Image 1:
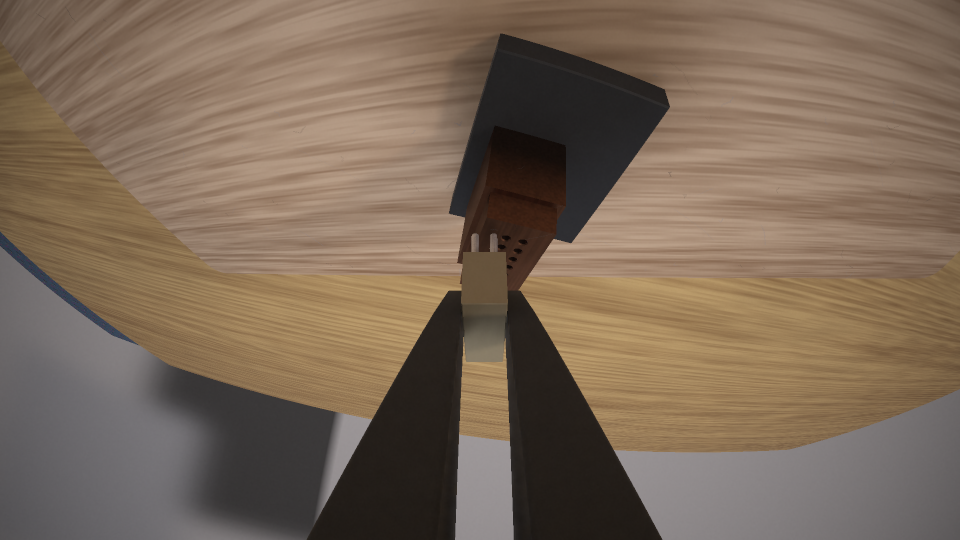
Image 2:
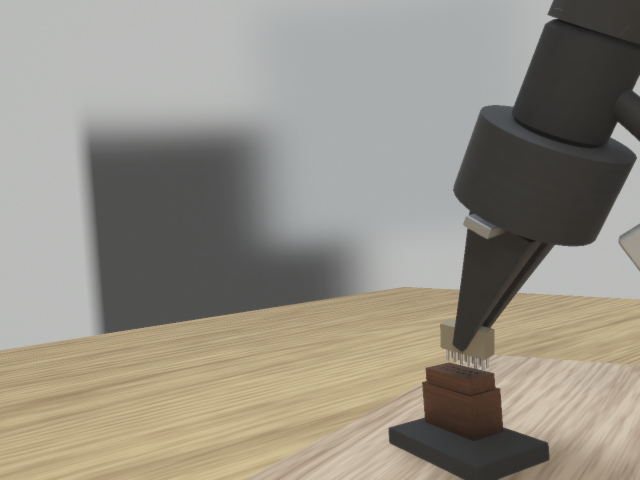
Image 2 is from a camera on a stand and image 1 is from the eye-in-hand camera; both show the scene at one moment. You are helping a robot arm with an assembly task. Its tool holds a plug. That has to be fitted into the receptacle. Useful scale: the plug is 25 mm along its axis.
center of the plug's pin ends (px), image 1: [484, 264]
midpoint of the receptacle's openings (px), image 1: [502, 261]
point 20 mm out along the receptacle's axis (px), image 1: [496, 320]
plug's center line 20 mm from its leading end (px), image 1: [484, 321]
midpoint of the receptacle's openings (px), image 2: [458, 370]
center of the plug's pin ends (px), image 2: [467, 363]
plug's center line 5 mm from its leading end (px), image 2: [467, 356]
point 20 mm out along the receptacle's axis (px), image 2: [456, 338]
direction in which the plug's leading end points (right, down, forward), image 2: [0.07, 0.98, 0.19]
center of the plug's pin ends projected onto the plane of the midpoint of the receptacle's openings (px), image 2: [467, 369]
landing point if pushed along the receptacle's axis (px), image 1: [485, 254]

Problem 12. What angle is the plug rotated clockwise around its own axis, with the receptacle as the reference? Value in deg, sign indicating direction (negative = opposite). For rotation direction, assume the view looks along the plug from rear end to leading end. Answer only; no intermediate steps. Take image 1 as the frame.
-14

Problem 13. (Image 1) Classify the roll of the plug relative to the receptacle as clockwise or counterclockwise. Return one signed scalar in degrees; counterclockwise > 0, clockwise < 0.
14

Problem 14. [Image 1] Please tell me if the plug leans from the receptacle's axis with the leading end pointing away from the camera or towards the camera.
away

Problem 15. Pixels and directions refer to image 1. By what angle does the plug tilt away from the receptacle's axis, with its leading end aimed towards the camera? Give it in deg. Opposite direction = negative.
-8

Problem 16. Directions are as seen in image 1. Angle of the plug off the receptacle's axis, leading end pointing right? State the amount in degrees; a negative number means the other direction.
-6

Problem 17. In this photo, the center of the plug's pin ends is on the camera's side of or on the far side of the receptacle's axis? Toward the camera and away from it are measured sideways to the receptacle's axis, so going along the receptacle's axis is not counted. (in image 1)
camera's side

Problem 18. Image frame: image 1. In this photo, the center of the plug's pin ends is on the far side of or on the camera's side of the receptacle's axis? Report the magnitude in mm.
camera's side, 2.8 mm

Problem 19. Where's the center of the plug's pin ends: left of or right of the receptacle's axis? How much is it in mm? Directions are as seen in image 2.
right, 5.6 mm

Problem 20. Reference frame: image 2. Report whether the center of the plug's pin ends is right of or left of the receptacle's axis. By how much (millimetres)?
right, 5.6 mm
